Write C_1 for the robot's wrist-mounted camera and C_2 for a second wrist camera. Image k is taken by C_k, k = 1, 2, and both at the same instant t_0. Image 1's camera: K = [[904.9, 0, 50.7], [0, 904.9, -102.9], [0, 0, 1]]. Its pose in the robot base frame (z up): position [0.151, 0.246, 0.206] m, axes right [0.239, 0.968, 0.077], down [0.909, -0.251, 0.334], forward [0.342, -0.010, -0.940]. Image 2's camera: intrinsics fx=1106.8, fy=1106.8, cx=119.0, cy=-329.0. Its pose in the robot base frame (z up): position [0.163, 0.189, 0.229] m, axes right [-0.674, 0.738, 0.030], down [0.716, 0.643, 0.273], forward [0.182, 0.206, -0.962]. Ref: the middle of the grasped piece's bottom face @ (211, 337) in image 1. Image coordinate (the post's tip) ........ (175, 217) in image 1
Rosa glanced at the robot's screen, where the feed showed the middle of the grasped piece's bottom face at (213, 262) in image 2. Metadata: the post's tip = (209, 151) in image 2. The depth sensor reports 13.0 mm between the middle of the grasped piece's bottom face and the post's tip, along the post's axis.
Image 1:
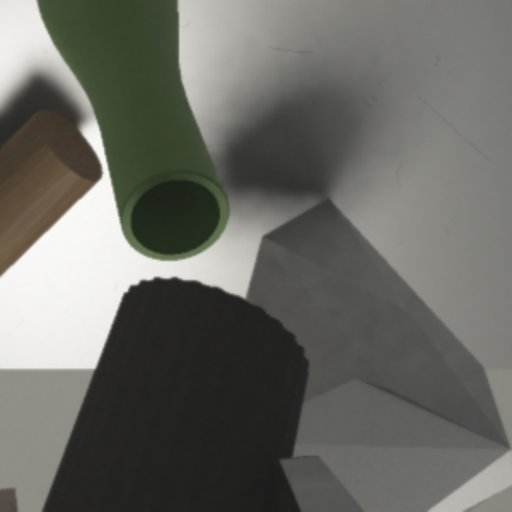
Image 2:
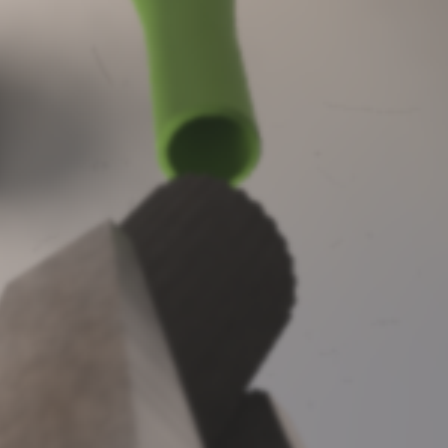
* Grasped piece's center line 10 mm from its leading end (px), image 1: (176, 460)
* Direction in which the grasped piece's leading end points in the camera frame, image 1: [0.39, -0.58, 0.72]
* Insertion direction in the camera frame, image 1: [-0.08, -0.33, 0.94]
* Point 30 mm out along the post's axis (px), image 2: (252, 428)
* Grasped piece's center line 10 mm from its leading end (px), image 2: (163, 323)
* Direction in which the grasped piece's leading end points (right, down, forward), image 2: [0.48, -0.03, 0.88]
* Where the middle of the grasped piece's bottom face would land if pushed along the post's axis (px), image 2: (198, 161)
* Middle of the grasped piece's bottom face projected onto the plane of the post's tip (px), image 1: (178, 230)
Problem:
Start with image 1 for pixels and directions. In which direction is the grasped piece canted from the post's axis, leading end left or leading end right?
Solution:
Right
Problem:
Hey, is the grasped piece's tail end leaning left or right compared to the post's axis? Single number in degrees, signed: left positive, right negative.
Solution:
32
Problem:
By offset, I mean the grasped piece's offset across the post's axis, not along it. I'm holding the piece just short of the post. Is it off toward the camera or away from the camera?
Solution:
It's off away from the camera.
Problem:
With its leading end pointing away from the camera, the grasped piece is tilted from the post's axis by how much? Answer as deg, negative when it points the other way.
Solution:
-11
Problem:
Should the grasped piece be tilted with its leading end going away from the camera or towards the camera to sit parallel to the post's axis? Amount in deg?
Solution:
Away, 11°
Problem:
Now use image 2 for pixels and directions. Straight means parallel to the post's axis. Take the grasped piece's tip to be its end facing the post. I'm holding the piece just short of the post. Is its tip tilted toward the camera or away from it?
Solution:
Away from the camera.
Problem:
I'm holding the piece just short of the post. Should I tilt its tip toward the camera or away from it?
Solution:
Toward the camera.
